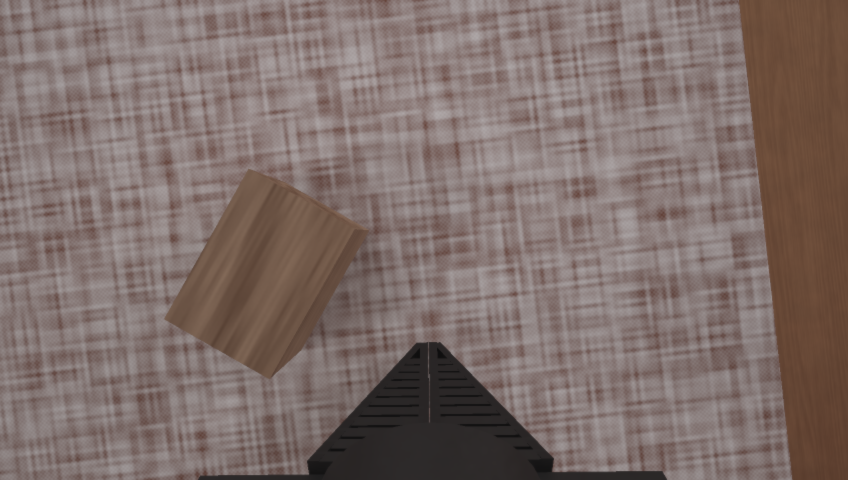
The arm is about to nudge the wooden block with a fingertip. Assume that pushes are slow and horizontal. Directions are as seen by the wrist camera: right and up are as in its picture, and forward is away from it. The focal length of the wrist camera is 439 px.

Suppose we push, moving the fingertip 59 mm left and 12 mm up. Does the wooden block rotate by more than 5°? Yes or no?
Yes

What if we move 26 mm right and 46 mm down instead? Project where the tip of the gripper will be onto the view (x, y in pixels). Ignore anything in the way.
(498, 469)
